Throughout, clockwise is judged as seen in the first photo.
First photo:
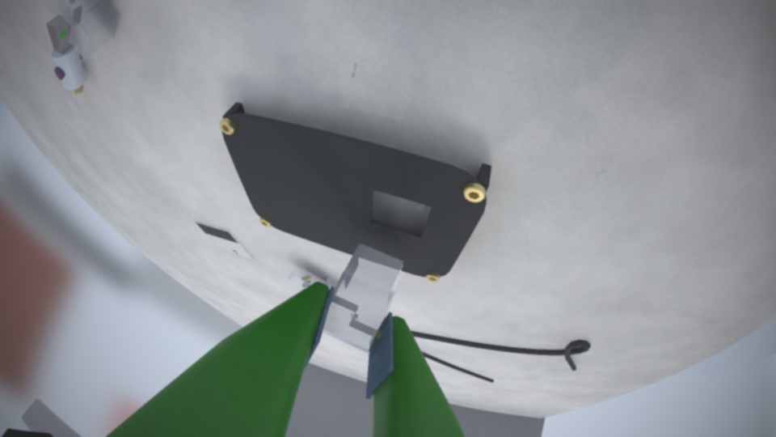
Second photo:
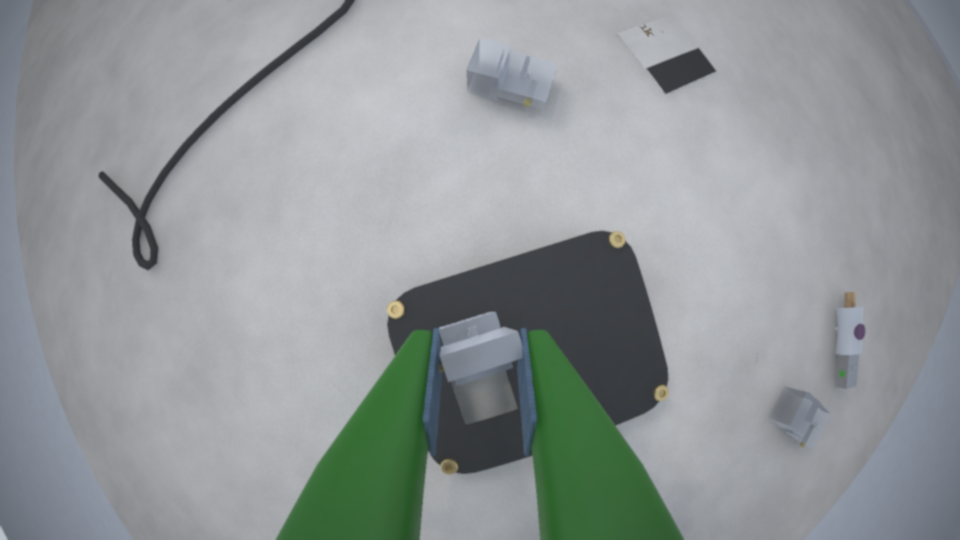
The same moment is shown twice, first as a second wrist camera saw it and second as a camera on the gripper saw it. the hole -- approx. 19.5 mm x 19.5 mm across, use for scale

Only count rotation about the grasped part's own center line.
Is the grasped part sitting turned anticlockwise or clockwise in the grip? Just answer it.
Anticlockwise
